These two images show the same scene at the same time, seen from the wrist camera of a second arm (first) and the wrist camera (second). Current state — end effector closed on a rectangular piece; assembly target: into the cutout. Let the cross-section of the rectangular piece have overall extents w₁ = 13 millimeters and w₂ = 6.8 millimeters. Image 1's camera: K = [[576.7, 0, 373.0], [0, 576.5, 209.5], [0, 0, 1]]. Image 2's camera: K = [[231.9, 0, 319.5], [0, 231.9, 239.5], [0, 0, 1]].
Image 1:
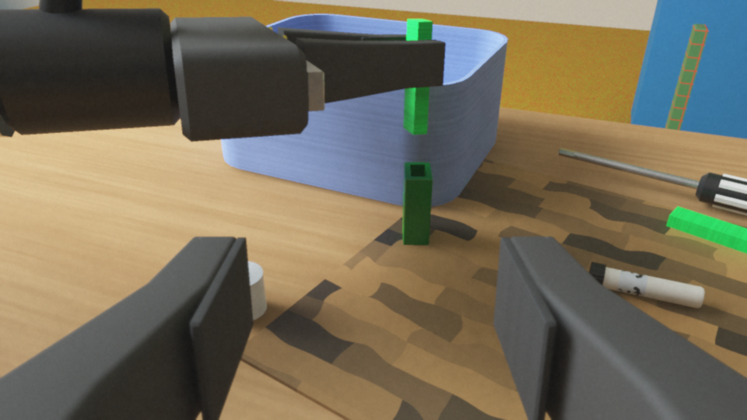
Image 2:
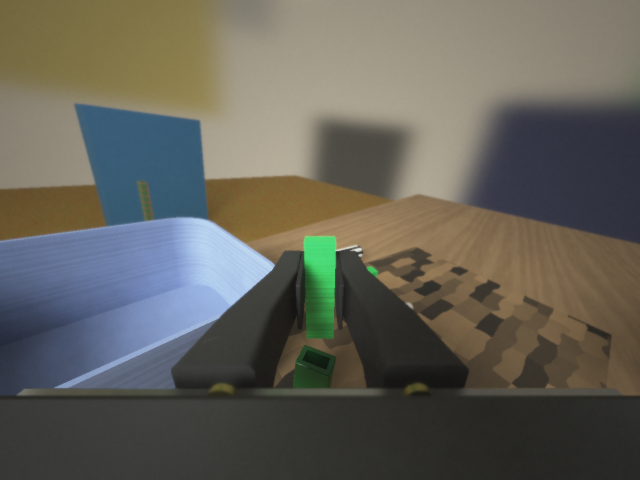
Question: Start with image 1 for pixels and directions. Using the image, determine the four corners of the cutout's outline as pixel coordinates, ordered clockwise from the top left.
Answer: x=410, y=164, x=424, y=164, x=426, y=176, x=411, y=176

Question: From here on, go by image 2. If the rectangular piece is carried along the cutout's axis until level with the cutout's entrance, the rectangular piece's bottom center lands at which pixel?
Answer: x=315, y=362

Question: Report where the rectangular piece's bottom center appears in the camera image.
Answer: x=319, y=333

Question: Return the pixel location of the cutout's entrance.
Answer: x=316, y=359

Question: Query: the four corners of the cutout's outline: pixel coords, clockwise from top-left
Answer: x=307, y=349, x=330, y=358, x=326, y=369, x=302, y=360

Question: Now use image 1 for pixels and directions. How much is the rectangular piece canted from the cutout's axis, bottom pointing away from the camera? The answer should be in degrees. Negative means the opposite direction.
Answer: -7

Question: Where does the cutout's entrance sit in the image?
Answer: x=418, y=170

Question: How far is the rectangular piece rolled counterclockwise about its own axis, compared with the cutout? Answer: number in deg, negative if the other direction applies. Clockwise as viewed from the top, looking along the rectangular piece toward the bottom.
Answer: +19

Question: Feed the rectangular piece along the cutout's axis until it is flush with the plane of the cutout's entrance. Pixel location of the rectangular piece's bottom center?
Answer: x=413, y=170

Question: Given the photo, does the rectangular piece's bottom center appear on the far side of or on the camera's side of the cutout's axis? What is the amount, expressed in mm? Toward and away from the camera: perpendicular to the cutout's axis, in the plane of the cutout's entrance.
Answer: 0.5 mm to the camera's side

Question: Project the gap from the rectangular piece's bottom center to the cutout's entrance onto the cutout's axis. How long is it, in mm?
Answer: 21.1 mm

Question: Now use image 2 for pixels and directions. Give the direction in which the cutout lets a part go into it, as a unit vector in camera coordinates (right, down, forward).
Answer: [-0.11, 0.91, 0.40]

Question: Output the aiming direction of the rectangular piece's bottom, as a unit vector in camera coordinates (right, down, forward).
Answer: [0.00, 0.94, 0.35]

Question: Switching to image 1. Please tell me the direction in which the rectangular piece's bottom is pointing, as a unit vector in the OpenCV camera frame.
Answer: [-0.01, 0.92, 0.39]

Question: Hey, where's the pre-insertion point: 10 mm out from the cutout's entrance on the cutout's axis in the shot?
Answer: x=419, y=151

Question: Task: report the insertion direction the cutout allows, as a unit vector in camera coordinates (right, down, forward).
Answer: [0.00, 0.87, 0.50]

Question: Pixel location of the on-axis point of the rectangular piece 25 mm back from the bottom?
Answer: x=417, y=77

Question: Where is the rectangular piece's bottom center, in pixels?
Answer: x=415, y=130

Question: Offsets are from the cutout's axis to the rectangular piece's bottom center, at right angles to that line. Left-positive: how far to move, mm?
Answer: -2.3 mm

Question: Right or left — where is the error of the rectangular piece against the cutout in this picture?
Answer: Left

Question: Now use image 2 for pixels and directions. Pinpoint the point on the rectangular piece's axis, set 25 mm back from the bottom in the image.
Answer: x=319, y=290
